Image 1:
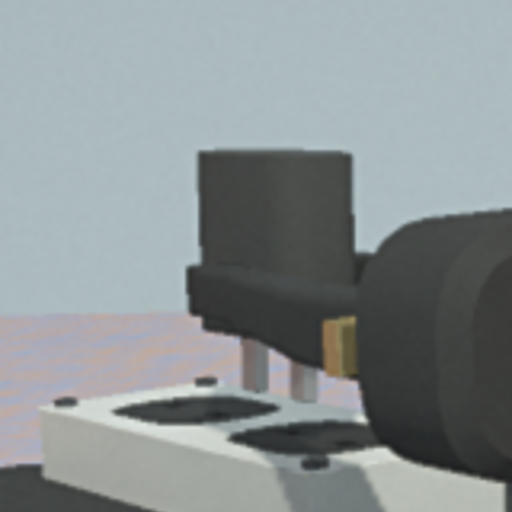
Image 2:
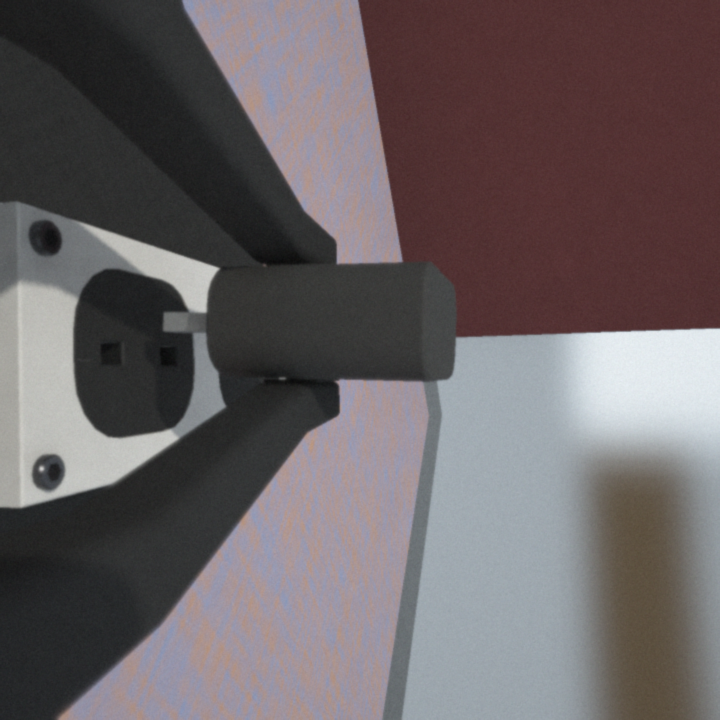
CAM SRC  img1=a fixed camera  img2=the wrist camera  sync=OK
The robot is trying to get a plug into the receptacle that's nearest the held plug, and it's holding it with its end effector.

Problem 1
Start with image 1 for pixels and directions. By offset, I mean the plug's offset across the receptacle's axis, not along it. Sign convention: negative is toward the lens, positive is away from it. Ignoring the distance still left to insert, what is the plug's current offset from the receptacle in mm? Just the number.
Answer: 1

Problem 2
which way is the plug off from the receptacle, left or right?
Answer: left

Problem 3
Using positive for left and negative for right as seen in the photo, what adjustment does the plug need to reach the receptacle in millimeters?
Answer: -9 mm

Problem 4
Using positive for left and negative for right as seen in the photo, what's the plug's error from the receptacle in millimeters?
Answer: +9 mm

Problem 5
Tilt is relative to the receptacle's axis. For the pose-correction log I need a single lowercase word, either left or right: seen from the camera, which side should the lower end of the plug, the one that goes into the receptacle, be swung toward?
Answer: right

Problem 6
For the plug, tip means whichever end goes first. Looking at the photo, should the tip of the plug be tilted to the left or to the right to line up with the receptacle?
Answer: To the right.

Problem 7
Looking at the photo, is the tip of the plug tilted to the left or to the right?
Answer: To the left.
